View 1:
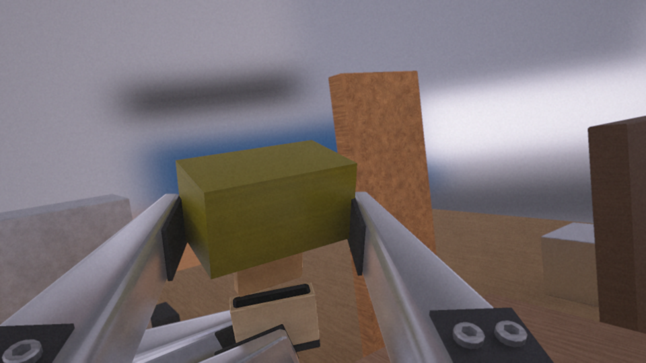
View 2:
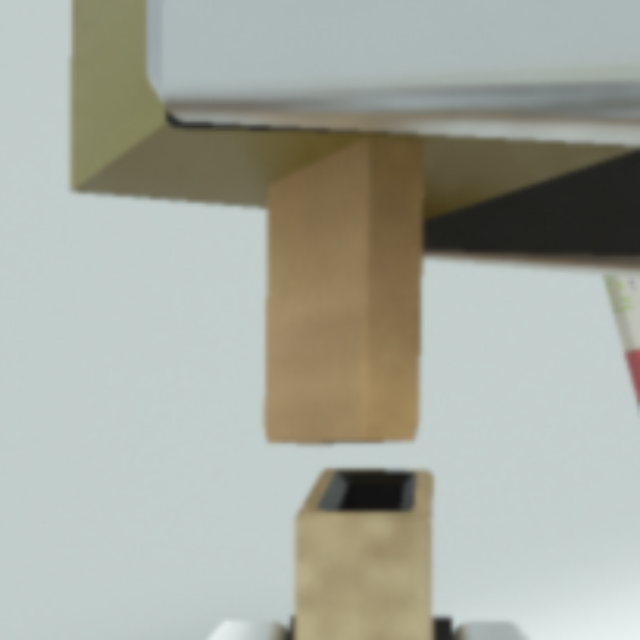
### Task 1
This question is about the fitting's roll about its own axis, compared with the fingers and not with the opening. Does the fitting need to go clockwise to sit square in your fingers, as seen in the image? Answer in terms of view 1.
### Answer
Yes
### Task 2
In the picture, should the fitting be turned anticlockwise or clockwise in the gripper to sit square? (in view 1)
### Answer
clockwise
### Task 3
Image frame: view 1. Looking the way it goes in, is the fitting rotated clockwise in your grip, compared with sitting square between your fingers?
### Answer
No
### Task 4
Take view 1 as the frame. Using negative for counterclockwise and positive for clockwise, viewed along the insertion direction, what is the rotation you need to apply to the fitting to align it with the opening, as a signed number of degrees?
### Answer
+19.4°
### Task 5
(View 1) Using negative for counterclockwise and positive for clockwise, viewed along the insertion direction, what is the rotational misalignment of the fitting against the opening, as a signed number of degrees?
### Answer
-19.4°
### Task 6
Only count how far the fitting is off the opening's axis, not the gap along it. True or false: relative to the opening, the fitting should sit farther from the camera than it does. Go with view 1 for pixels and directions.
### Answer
False
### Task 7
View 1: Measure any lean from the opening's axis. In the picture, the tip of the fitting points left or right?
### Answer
left
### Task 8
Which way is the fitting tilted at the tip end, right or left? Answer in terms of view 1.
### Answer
Left
